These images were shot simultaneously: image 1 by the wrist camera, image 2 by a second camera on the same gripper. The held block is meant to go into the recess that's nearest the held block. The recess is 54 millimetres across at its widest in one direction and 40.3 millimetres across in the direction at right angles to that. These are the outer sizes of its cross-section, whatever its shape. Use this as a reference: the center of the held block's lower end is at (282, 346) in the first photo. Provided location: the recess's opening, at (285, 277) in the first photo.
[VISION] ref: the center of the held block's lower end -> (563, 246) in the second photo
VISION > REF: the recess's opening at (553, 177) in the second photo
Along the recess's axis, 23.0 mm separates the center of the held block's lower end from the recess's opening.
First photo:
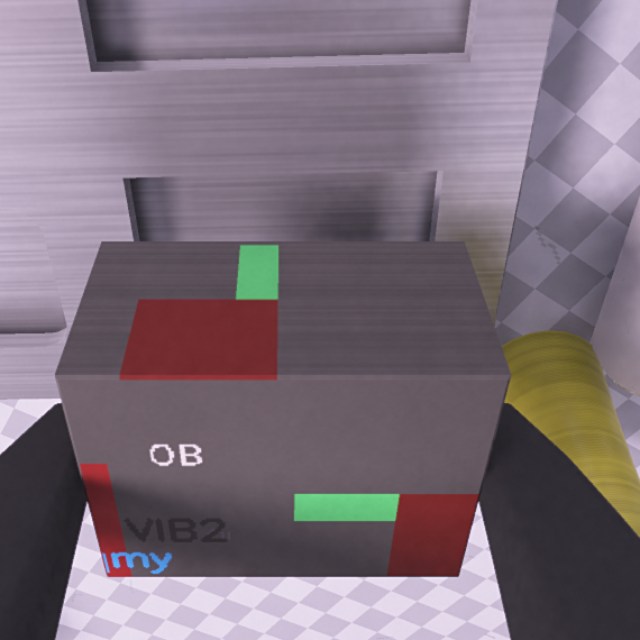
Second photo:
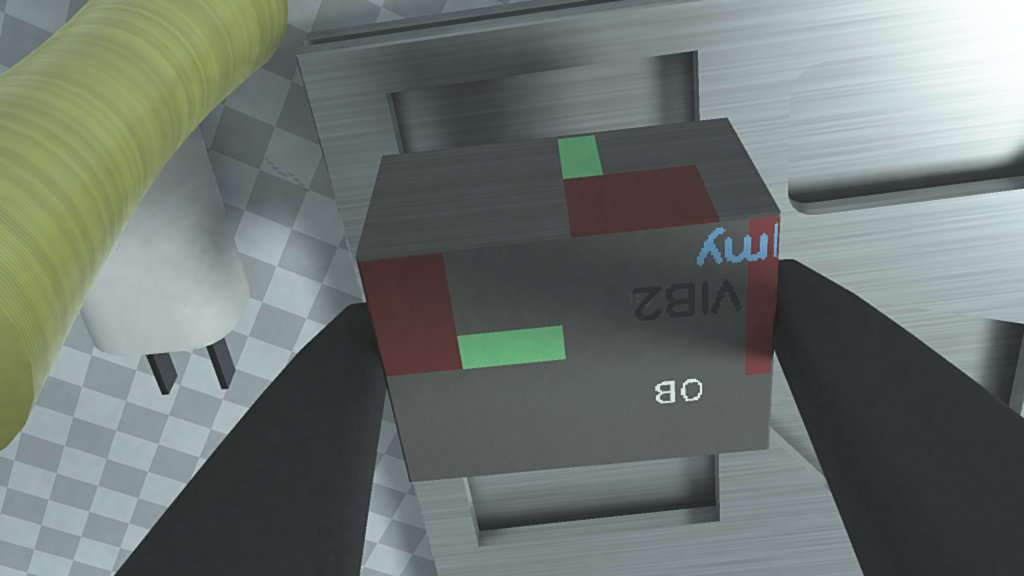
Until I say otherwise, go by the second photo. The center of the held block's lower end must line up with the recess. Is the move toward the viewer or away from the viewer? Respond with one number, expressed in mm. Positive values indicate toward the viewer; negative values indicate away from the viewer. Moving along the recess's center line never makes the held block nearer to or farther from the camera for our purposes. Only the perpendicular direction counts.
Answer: 1.3
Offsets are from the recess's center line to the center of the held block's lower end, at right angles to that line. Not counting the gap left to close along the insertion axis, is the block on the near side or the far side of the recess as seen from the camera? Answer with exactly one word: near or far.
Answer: far
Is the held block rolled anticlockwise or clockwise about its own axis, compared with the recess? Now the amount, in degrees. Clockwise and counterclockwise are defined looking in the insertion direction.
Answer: 1.4° clockwise
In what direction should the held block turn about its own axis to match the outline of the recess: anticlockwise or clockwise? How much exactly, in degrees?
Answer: 1.4° anticlockwise
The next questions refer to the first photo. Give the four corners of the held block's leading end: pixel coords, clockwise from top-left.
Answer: (102, 239), (463, 239), (429, 432), (136, 432)
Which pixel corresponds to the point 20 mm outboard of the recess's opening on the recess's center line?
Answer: (285, 341)
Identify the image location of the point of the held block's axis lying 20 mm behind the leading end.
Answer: (282, 431)
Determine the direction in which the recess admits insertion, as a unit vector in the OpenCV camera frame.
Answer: [0.00, -0.66, 0.75]
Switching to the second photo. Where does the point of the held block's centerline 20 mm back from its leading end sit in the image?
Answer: (571, 314)
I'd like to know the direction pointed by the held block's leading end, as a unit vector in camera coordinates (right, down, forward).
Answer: [-0.01, -0.53, 0.85]
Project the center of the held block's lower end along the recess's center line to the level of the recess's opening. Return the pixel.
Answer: (556, 183)
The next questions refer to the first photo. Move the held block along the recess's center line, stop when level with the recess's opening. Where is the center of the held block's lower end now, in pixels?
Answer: (283, 271)
